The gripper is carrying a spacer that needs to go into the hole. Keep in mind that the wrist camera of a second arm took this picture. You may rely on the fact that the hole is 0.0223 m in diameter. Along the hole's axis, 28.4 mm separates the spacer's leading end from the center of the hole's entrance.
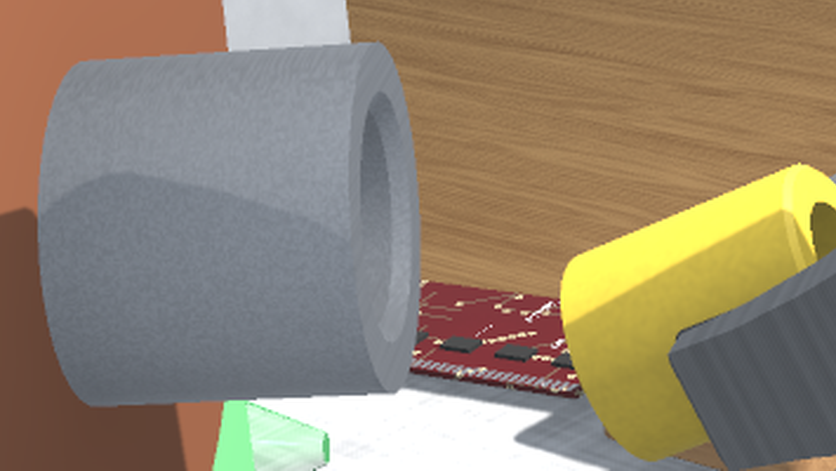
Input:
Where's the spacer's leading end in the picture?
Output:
(619, 356)
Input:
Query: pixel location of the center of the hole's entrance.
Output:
(386, 215)
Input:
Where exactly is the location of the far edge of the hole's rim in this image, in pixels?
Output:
(407, 217)
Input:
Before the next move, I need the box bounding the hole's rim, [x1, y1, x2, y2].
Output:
[363, 108, 408, 325]
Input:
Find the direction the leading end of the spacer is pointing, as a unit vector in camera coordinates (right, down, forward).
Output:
[-0.82, 0.42, 0.39]
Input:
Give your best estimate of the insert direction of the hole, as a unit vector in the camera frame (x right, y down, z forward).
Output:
[-0.98, 0.08, 0.17]
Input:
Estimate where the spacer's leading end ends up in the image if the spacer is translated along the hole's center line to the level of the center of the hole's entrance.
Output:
(295, 370)
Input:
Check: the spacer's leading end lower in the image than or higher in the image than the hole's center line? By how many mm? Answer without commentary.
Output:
lower, 14.0 mm
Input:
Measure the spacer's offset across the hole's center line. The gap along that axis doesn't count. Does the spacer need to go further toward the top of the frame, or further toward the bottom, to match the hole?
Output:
Further toward the top
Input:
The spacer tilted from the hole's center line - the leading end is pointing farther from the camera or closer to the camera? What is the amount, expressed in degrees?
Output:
farther, 19 degrees
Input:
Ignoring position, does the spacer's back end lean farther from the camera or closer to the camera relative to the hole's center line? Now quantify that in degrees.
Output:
closer, 19 degrees
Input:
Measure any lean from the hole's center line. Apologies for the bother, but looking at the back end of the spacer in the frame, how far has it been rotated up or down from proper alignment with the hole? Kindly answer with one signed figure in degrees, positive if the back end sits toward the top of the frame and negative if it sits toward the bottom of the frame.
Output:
+17°
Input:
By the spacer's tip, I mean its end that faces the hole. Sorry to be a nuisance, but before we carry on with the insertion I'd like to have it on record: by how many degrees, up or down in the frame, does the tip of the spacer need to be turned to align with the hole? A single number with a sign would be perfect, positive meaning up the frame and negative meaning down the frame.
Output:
+17°
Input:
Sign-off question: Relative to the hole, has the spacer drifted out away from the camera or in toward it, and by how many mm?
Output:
In toward the camera, 42.6 mm
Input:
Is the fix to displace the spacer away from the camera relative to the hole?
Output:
Yes
